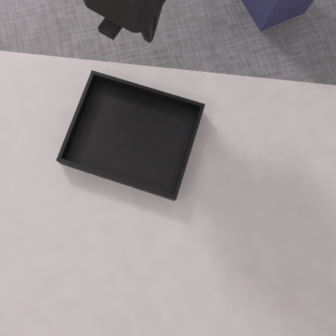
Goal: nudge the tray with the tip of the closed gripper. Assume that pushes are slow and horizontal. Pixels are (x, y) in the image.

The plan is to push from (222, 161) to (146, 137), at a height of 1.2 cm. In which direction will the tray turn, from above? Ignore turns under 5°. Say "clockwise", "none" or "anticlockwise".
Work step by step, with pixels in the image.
In the image, it goes mostly left.
The center of mass is at (132, 135).
The push's line passes through the center of mass.
Pushing left, through the center of mass, slides it with almost no turn.
Answer: none
